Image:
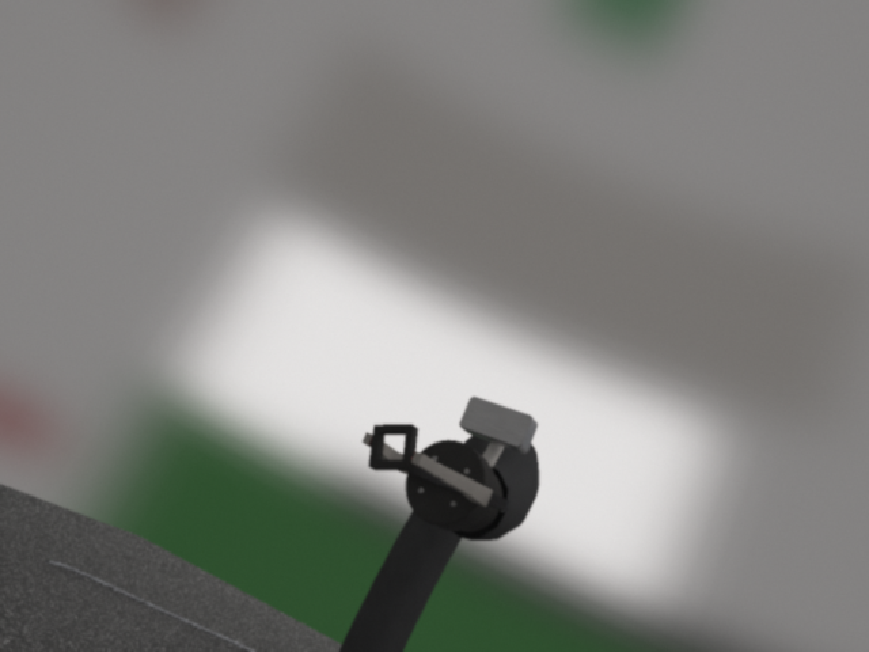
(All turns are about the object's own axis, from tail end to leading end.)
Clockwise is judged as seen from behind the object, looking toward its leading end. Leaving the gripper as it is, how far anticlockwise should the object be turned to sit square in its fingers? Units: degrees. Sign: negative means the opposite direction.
19
